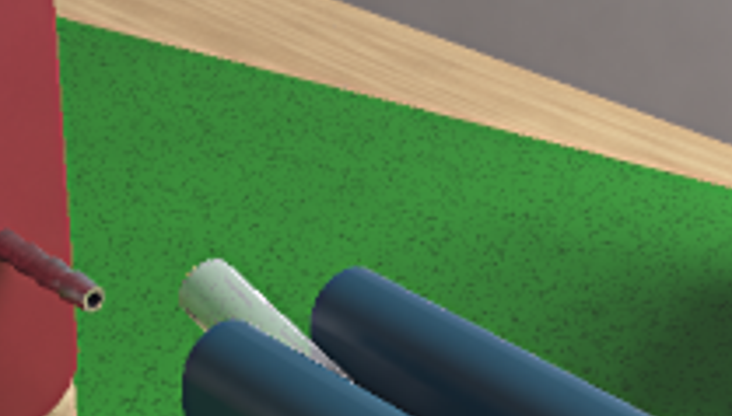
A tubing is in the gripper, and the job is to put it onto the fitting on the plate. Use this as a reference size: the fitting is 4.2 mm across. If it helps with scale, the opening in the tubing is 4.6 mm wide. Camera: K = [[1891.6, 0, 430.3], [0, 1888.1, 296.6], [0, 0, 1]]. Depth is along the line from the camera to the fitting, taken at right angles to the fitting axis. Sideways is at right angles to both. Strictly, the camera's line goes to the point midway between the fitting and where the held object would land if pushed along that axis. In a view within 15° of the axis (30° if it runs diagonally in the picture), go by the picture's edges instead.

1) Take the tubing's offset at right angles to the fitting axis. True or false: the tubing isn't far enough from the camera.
False

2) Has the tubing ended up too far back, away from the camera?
Yes

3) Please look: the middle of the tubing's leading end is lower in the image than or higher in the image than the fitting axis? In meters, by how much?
0.0083 m higher

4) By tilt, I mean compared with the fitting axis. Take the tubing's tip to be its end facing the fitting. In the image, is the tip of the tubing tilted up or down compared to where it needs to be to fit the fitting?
up

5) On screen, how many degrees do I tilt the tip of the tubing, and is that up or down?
11.5°, down

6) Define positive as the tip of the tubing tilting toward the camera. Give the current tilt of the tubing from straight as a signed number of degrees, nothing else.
12.2
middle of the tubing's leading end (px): [201, 283]
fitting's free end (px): [94, 299]
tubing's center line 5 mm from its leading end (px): [227, 308]
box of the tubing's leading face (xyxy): [176, 257, 226, 308]
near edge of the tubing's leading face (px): [186, 275]
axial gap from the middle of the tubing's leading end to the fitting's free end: 0.0126 m
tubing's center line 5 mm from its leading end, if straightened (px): [228, 298]
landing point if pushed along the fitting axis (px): [137, 246]
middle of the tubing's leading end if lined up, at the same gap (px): [157, 338]
